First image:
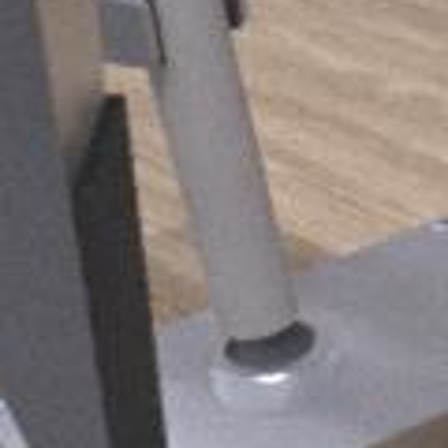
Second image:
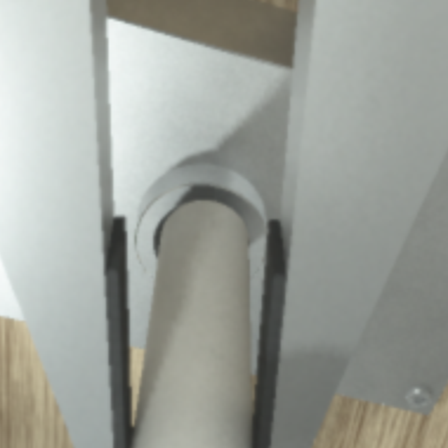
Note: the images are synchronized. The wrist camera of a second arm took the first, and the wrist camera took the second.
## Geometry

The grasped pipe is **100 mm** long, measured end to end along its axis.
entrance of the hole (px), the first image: (270, 343)
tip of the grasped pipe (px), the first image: (258, 317)
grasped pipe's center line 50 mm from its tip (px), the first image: (198, 90)
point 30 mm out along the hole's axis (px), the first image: (246, 214)
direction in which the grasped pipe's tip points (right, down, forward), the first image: [0.16, 0.82, 0.56]
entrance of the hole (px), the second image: (201, 244)
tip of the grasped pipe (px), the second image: (204, 241)
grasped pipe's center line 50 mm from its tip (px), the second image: (195, 392)
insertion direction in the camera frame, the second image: [0.01, -0.66, 0.75]
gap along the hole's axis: 0.47 cm
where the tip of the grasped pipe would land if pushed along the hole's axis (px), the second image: (204, 229)
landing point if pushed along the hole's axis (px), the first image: (261, 337)
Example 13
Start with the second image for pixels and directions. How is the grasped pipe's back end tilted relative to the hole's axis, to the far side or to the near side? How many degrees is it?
near side, 4.2°
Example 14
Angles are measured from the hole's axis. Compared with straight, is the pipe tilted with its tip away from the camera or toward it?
It's tilted with its tip away from the camera.
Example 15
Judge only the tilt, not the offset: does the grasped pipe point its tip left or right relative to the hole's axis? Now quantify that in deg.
right, 1.3°
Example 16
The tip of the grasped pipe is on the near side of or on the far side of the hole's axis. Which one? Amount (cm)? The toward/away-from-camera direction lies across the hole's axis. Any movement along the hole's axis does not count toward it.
near side, 0.33 cm
